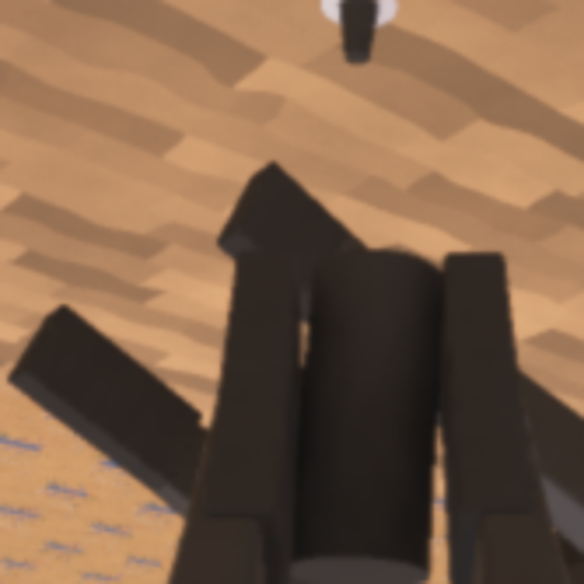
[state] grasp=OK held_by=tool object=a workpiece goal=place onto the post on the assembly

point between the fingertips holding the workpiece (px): (371, 316)
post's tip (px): (356, 58)

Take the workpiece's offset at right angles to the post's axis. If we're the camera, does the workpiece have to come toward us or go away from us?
toward us

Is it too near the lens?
No

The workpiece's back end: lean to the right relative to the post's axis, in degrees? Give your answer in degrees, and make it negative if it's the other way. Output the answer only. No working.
-2

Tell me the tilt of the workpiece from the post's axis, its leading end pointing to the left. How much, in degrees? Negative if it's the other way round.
-2
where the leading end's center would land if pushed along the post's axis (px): (385, 67)

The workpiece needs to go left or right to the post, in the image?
Left
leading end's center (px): (379, 275)
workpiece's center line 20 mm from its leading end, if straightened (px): (373, 458)
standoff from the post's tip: 26.1 mm
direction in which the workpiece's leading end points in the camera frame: [0.03, -0.89, 0.45]
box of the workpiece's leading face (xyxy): [313, 246, 444, 301]
